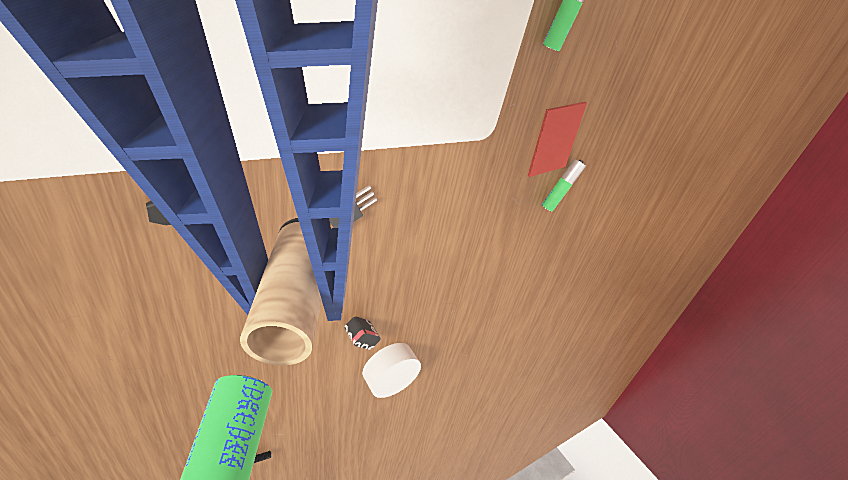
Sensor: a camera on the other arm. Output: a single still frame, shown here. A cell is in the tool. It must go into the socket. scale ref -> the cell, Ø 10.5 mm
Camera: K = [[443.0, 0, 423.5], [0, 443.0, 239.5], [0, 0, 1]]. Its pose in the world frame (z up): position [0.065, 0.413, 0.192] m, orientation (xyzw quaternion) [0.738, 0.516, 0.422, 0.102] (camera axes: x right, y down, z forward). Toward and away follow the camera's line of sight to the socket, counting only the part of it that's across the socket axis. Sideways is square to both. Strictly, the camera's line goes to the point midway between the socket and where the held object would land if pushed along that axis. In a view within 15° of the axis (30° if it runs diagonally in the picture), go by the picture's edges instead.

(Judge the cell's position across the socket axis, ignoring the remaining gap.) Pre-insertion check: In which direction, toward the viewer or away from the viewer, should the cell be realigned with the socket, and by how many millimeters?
Toward the viewer, 7.4 mm
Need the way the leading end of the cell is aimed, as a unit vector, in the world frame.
[0.00, 0.54, -0.84]
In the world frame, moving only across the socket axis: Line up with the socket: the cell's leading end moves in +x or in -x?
-x
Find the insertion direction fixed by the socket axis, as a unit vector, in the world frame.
[0.14, 0.48, -0.87]
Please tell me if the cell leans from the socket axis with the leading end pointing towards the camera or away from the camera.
towards
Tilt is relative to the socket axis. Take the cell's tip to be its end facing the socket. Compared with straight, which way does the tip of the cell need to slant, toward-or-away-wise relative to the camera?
Away from the camera
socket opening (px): (276, 344)
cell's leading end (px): (244, 386)
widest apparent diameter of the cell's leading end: 55 px
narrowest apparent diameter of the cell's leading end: 21 px
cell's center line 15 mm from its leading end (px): (218, 471)
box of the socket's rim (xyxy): [247, 325, 305, 361]
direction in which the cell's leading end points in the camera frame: [0.03, -0.74, 0.67]
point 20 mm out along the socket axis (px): (247, 447)
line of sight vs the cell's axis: 68°
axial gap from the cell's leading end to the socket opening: 5.3 mm
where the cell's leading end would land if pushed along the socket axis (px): (252, 362)
